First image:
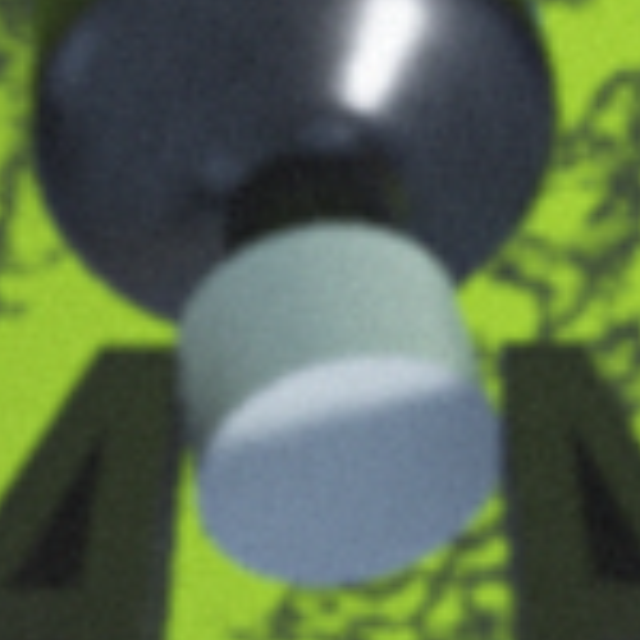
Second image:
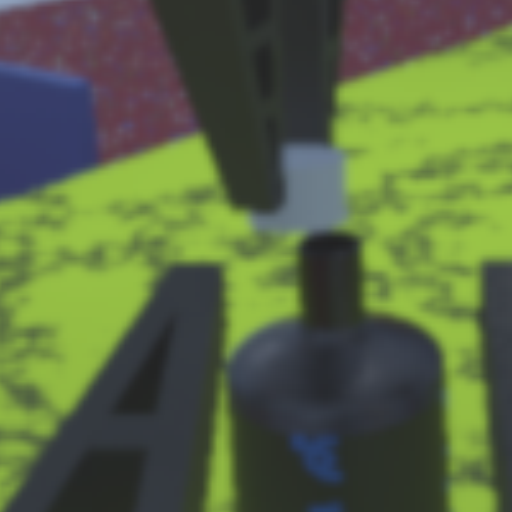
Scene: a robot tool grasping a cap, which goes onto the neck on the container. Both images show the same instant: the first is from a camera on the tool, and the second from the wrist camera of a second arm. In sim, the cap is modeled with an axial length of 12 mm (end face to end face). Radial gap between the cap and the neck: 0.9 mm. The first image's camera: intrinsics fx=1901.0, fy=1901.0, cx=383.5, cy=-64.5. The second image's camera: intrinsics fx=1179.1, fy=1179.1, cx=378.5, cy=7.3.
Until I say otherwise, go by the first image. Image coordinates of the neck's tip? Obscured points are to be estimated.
(327, 356)

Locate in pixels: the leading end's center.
(316, 337)

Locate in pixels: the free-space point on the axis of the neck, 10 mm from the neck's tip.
(341, 465)

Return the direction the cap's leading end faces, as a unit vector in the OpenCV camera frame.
[-0.20, -0.50, 0.84]

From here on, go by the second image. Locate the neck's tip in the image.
(329, 242)

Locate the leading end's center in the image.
(297, 219)

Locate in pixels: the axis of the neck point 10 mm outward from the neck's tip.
(326, 191)

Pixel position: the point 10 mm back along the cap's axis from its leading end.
(296, 167)

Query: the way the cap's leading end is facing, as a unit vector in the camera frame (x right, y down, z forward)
[0.02, 0.99, 0.10]

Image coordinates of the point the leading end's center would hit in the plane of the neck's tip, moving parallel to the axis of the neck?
(298, 241)

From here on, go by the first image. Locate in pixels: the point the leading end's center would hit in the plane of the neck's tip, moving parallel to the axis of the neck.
(311, 292)

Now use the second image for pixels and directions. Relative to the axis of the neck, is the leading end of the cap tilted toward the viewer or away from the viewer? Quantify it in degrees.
toward, 5 degrees

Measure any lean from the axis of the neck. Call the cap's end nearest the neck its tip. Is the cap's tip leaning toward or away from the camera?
It's leaning toward the camera.

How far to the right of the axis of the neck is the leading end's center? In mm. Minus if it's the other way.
-5.8

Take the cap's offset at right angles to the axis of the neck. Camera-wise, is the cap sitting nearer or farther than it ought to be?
farther
